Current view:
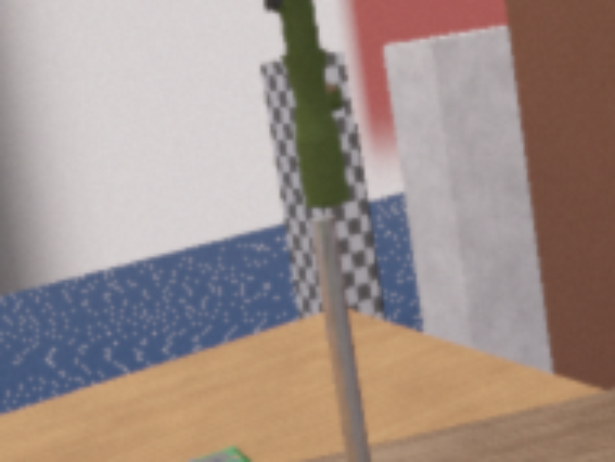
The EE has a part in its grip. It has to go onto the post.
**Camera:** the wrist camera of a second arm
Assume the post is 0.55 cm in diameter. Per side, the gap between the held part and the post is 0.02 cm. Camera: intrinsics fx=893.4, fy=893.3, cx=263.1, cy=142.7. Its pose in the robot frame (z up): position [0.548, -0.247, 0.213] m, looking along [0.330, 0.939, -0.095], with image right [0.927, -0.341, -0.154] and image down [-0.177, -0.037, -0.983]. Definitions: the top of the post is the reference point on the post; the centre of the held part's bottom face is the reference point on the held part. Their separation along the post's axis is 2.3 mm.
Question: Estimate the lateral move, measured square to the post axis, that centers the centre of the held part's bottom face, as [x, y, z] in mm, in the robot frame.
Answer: [-2.7, -1.9, 0.0]
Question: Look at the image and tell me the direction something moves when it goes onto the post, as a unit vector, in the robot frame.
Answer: [0.00, 0.00, -1.00]
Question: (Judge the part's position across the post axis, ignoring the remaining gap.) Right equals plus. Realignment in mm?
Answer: -2 mm
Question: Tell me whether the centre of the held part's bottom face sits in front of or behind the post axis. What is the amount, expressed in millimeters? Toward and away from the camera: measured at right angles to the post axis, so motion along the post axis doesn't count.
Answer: Unclear from this view: probably between 3 mm in front and 13 mm behind. I'd look again from closer, or from another side.
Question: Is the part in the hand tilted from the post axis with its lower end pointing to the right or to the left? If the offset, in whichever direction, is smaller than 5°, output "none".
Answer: none
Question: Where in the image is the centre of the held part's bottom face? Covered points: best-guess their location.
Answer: [328, 204]
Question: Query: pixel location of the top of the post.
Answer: [321, 217]
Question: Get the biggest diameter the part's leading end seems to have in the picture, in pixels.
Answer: 46
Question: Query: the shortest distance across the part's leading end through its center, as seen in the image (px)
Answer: 7
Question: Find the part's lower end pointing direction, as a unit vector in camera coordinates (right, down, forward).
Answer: [0.16, 0.98, 0.08]
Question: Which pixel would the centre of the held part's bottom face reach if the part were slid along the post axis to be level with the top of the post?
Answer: [329, 214]
